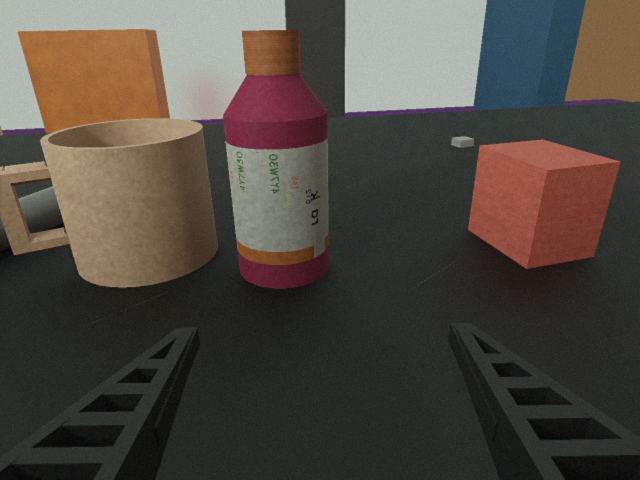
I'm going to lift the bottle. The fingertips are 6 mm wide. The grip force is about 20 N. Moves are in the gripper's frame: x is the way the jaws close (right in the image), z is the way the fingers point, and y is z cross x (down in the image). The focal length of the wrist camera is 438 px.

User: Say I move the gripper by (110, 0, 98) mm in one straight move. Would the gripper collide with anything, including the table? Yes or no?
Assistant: No
